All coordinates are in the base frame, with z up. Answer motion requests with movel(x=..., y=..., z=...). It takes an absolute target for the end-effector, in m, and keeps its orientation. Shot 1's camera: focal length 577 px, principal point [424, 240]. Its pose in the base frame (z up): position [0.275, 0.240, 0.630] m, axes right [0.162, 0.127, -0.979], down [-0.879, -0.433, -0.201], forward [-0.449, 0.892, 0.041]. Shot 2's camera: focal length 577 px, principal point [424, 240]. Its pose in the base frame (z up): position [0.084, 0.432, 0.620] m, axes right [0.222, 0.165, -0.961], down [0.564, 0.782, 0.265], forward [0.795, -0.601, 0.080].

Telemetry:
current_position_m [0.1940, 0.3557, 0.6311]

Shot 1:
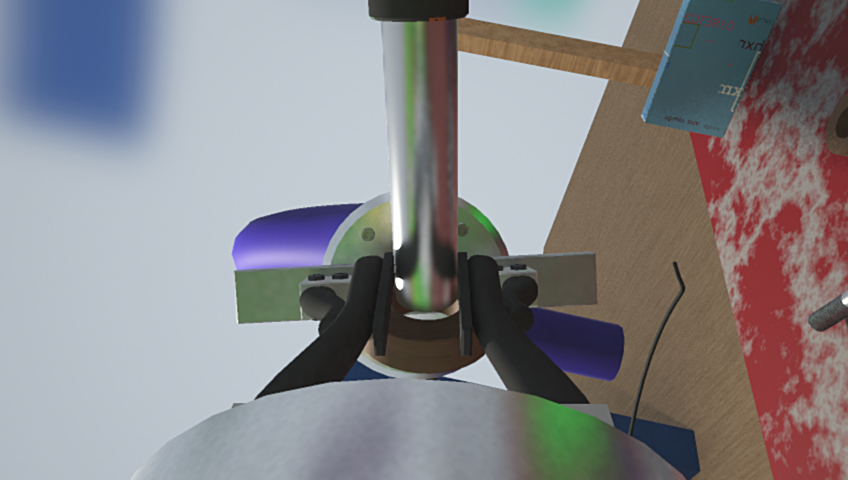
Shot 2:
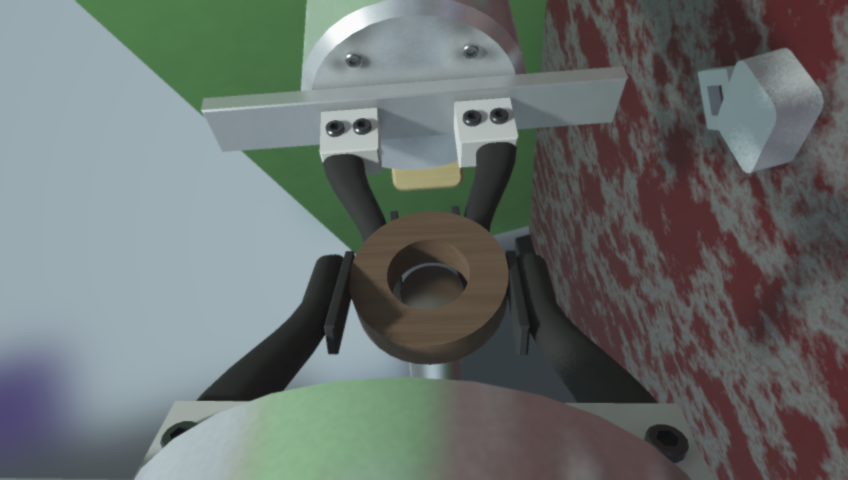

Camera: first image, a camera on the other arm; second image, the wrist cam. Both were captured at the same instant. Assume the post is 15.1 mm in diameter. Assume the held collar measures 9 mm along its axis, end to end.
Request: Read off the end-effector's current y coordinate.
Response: 0.3557 m

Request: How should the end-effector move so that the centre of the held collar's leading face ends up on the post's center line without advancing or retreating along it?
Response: movel(x=0.1941, y=0.3530, z=0.6305)
